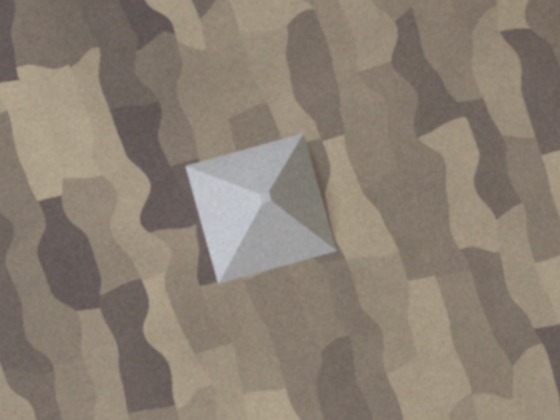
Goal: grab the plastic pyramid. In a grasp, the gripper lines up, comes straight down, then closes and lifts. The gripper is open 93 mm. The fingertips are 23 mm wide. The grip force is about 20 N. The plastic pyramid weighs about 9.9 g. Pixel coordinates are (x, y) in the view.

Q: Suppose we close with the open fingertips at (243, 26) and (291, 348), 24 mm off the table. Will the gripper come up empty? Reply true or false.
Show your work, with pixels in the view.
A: Way in: clear.
Between the pads: nothing. They close 5 mm short of it.
Answer: true
